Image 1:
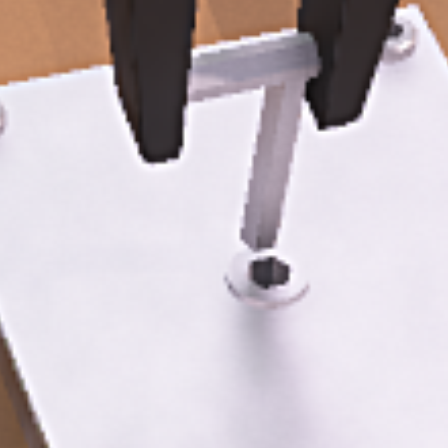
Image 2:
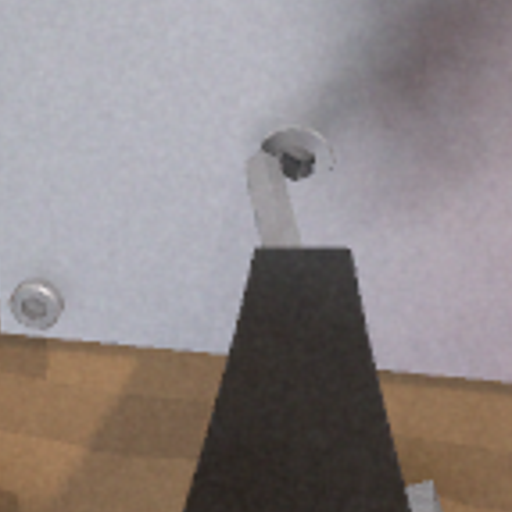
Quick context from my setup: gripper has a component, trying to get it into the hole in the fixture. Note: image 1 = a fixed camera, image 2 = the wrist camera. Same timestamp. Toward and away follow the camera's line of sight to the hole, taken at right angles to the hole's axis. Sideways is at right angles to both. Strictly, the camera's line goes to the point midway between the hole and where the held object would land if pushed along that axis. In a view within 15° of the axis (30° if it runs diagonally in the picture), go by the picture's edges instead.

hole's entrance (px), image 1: (268, 272)
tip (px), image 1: (259, 235)
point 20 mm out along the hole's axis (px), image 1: (273, 123)
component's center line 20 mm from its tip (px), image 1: (277, 132)
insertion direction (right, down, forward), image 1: [-0.03, 0.69, 0.72]
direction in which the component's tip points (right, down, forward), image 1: [-0.10, 0.45, 0.89]
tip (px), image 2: (261, 167)
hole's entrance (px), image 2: (295, 162)
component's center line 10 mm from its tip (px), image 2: (272, 210)
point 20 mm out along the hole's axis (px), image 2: (262, 248)
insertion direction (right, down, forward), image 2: [0.12, -0.46, 0.88]
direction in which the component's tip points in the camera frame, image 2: [-0.18, -0.48, 0.86]
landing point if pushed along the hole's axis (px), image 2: (265, 159)
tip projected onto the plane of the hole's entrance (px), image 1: (258, 249)
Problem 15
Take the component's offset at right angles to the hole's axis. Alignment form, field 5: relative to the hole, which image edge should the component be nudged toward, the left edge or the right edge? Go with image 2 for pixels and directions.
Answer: Right edge
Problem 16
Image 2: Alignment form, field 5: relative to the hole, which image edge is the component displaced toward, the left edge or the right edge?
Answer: Left edge
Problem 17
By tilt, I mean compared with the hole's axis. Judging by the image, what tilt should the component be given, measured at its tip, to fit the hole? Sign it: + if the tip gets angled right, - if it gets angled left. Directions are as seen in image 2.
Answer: 17°
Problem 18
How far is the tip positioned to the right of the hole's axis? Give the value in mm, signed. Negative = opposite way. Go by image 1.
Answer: -1
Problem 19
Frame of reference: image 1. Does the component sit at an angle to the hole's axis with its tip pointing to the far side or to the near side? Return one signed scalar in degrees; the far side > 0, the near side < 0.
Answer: +17
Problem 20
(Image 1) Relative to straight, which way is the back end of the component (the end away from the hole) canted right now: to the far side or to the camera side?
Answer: Camera side
